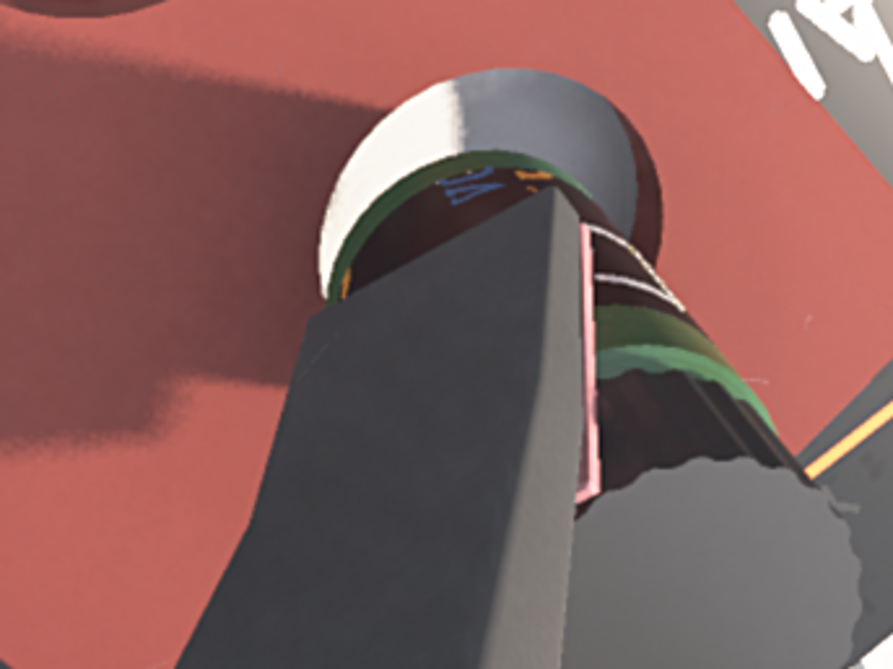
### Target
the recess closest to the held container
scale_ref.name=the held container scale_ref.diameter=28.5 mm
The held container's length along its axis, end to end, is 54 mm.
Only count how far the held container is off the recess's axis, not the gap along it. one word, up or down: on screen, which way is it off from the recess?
down
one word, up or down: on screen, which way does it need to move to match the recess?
up
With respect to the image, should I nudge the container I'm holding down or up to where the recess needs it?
up
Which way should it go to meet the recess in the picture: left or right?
Right
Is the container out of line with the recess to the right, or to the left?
left
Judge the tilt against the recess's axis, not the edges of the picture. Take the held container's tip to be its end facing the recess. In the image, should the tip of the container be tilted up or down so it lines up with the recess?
down
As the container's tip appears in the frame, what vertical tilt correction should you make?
Tip tilted down
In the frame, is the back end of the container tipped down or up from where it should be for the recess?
down
